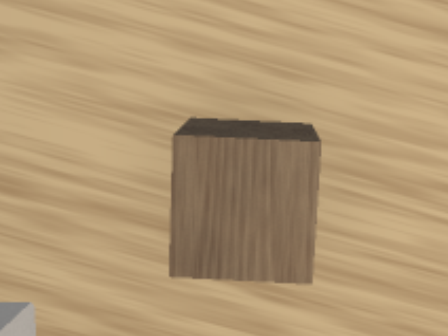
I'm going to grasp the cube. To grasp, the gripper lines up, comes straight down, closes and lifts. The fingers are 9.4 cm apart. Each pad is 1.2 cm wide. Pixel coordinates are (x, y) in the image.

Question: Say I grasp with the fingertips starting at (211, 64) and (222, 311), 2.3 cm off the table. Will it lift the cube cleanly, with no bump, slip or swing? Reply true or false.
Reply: true
